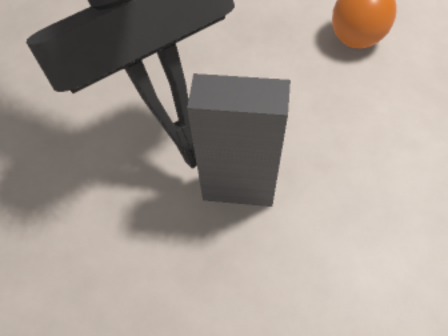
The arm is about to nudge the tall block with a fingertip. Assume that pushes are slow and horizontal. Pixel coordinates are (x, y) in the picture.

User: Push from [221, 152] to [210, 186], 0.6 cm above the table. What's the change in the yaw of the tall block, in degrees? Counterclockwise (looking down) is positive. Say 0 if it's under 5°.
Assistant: 32
